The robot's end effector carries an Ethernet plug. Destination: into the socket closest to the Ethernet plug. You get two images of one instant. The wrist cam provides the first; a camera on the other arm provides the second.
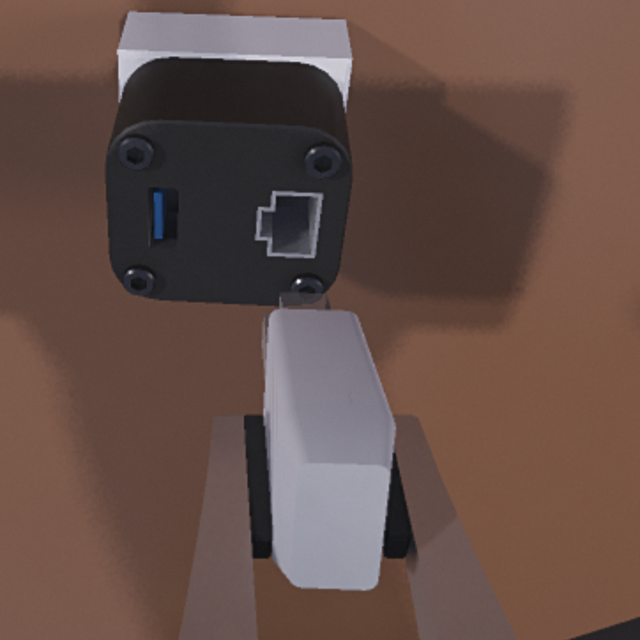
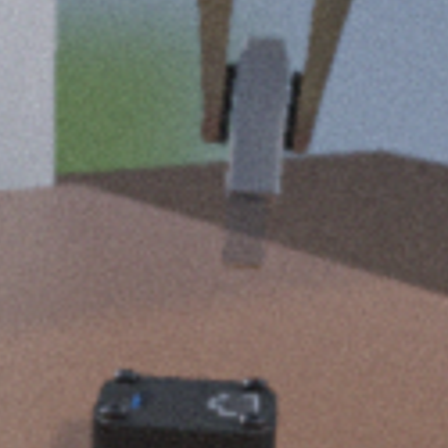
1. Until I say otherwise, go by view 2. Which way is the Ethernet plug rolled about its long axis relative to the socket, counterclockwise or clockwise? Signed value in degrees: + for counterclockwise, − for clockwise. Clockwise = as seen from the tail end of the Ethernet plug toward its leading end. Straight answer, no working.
1

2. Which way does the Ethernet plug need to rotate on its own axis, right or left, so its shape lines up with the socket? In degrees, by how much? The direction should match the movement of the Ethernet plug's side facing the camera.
left, 1 deg

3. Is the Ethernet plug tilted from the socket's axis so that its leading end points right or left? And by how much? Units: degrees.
left, 1 deg

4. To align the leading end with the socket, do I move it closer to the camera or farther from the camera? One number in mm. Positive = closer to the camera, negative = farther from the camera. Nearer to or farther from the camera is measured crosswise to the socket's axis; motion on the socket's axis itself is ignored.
3

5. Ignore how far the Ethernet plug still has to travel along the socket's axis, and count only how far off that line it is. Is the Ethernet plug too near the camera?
No

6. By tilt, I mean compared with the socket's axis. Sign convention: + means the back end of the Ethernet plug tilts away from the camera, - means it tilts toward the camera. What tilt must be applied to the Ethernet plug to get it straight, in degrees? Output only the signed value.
-18

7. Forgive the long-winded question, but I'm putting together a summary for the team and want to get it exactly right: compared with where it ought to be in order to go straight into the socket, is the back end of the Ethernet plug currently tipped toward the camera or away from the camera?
Away
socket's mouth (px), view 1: [294, 225]
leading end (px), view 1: [300, 329]
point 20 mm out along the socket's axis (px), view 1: [297, 297]
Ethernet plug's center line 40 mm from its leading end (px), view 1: [328, 477]
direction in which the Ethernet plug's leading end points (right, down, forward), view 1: [0.04, -0.36, 0.93]
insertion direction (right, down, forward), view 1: [0.06, -0.63, 0.77]
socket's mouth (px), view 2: [238, 404]
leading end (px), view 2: [246, 266]
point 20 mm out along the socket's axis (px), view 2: [243, 320]
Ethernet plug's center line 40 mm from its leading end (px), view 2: [261, 86]
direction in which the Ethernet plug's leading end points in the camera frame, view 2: [-0.08, 1.00, 0.05]
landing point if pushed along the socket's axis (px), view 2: [238, 400]
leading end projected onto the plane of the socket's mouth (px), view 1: [294, 209]
